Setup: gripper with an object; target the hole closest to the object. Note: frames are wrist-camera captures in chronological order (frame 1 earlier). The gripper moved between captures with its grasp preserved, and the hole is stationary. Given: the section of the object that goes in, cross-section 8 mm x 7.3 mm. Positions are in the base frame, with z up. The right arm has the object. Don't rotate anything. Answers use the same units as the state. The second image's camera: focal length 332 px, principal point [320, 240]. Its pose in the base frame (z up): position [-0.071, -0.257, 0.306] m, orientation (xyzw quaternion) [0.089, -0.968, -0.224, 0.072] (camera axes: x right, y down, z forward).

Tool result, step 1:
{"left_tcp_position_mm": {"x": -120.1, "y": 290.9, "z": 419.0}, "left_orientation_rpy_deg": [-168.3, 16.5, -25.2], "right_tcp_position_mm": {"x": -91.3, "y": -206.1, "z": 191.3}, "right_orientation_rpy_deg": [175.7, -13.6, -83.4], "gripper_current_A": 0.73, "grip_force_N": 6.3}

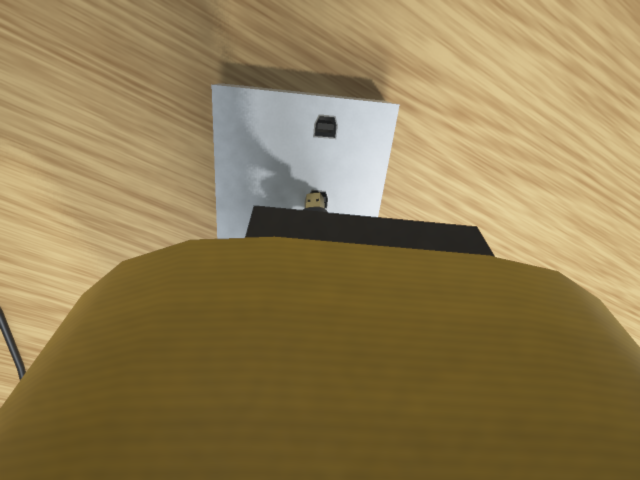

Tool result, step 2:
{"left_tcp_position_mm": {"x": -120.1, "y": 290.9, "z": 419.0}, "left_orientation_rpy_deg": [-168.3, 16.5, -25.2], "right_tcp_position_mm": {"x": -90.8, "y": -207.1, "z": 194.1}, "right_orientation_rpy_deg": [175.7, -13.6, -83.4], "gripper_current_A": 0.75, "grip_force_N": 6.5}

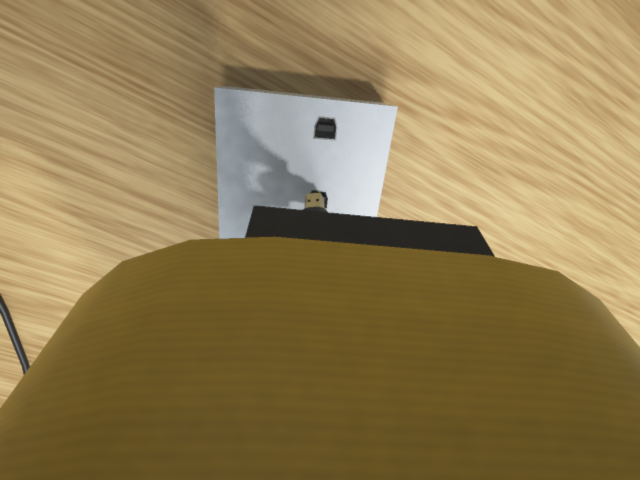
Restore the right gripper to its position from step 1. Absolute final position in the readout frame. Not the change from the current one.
{"x": -91.3, "y": -206.1, "z": 191.3}

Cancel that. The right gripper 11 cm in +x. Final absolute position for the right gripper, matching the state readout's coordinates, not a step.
{"x": 19.2, "y": -207.1, "z": 194.1}
